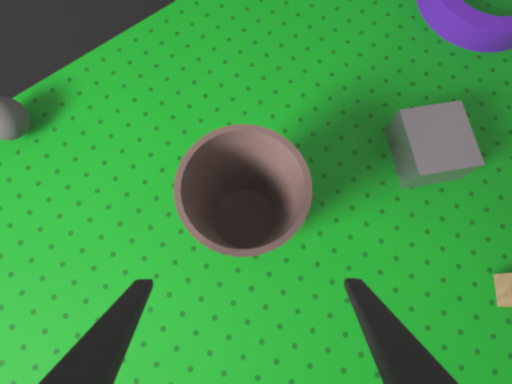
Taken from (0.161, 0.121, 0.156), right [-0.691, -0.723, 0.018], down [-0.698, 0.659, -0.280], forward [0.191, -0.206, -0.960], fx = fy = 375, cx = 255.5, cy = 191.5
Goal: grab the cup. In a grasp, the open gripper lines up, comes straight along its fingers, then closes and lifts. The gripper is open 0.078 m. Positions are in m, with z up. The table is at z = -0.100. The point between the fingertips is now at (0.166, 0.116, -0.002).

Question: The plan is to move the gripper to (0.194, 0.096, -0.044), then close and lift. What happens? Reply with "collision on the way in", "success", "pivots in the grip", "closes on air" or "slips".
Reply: success

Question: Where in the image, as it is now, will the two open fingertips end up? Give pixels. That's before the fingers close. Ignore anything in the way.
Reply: (169, 221) and (313, 221)

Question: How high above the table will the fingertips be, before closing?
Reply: 0.056 m

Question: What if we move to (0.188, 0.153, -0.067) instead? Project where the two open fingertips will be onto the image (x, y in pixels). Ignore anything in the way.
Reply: (107, 305) and (245, 305)

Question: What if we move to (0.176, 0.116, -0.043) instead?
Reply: (161, 273) and (311, 272)

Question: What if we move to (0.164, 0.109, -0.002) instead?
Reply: (169, 274) and (358, 273)

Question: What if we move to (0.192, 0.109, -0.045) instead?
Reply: (153, 242) and (298, 242)
